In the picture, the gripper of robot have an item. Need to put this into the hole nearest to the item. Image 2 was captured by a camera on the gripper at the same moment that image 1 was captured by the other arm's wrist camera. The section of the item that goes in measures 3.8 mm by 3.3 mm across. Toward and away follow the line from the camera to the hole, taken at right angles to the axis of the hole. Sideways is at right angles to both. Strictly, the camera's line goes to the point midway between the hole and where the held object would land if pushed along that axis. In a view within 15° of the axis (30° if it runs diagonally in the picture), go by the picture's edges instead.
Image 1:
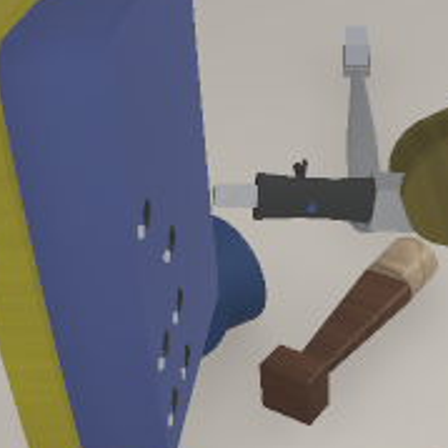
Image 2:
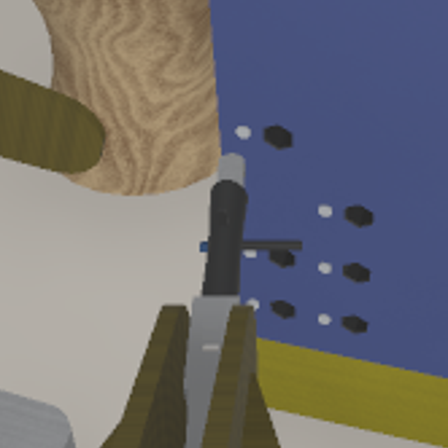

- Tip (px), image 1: (213, 195)
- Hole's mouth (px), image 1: (147, 213)
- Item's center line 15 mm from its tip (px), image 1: (319, 198)
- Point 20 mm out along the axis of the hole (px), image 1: (283, 215)
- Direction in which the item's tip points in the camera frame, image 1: [-0.98, 0.00, -0.20]
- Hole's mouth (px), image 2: (278, 137)
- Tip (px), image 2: (232, 160)
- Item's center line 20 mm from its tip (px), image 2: (220, 294)
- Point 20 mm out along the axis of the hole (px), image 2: (231, 241)
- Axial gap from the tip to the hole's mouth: 10.8 mm
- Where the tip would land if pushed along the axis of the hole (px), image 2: (257, 107)
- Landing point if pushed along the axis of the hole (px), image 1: (138, 194)

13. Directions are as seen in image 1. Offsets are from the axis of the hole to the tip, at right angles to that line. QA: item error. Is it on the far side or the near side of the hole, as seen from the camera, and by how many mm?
Near side, 4.8 mm

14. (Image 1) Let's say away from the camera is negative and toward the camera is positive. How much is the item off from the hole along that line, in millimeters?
+4.8 mm

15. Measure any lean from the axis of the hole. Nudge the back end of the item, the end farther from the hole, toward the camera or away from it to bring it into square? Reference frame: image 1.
Toward the camera

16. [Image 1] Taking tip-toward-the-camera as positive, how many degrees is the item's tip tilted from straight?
16 degrees

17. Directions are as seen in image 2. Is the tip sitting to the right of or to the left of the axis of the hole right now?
Left

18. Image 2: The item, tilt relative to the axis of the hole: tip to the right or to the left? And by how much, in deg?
16 degrees left

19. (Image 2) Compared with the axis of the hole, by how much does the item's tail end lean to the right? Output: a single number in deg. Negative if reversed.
16
